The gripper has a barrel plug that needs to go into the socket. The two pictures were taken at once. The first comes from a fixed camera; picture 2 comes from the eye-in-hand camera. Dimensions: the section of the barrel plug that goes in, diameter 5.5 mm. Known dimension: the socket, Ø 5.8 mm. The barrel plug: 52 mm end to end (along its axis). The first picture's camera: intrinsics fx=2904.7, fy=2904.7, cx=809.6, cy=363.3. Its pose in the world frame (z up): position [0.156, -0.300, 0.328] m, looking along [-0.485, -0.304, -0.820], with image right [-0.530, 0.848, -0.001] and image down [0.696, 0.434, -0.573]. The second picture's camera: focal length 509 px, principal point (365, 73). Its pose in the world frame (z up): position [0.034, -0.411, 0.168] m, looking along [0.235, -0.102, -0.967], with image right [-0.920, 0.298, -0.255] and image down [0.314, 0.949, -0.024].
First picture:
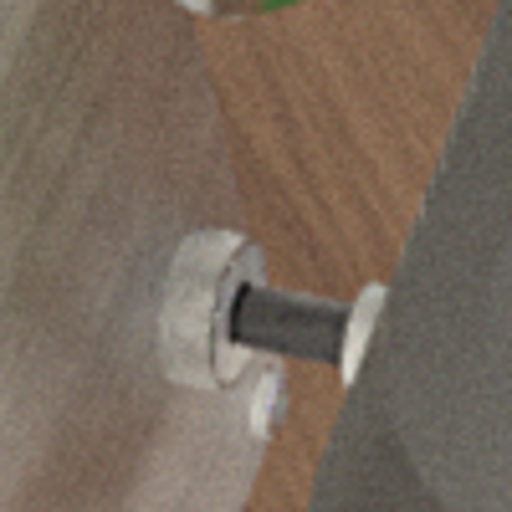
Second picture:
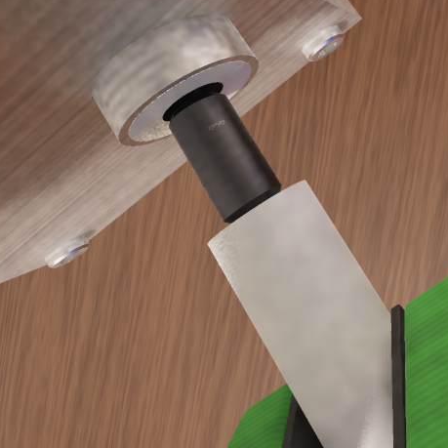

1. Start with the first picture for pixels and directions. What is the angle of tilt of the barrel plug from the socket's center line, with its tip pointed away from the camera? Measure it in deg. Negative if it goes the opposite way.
2
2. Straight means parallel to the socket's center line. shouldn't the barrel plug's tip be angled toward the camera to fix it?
yes
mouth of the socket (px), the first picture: (239, 313)
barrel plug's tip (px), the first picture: (241, 314)
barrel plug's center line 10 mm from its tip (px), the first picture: (352, 336)
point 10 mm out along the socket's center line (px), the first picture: (352, 334)
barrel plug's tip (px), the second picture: (193, 104)
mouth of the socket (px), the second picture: (193, 101)
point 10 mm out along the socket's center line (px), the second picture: (255, 196)
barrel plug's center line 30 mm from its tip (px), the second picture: (386, 424)
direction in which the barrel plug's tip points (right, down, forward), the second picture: [-0.56, -0.81, 0.20]
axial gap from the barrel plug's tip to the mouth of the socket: 0.2 mm
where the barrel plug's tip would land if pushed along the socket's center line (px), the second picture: (192, 102)
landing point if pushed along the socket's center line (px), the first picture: (238, 314)
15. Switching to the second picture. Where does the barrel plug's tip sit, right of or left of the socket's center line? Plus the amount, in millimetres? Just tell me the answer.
left, 0.1 mm
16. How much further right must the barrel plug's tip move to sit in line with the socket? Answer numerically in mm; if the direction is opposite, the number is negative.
0.1
